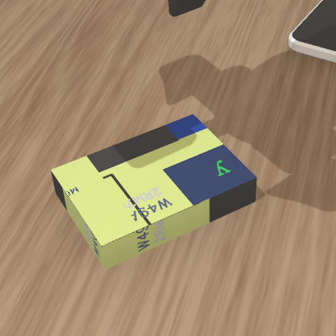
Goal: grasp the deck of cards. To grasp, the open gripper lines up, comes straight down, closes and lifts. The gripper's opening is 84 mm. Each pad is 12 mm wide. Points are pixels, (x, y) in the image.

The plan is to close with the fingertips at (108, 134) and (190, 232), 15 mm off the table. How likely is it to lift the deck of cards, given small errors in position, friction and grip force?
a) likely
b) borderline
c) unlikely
b
